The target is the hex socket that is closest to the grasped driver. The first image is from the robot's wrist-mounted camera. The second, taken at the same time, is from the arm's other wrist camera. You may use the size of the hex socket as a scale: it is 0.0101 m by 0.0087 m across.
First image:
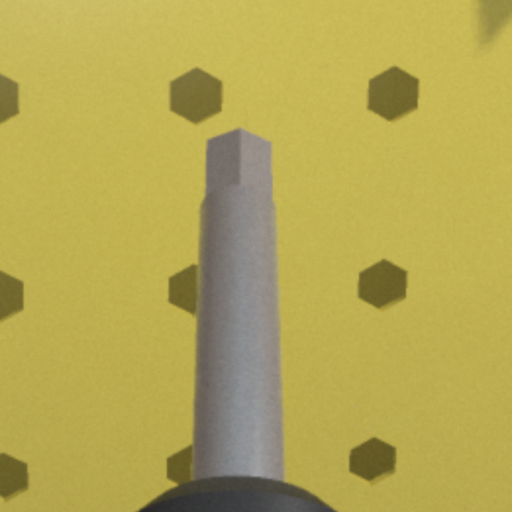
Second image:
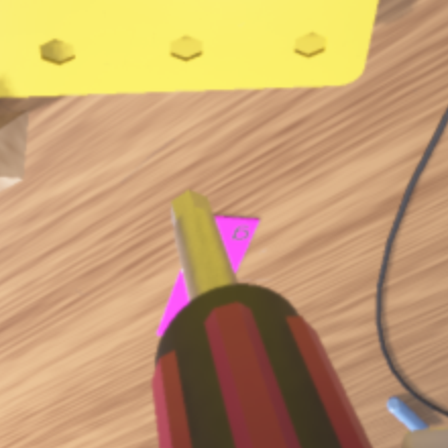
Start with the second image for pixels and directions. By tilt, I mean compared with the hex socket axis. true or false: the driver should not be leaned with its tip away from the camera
true
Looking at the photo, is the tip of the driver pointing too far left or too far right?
It's pointing too far left.
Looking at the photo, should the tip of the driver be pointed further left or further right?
It should be pointed further right.
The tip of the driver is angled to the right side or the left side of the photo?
It is angled to the left side.
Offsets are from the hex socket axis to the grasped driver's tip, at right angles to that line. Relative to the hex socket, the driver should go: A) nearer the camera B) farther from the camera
A
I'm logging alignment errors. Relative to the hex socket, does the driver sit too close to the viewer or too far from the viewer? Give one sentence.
It sits too far from the viewer.
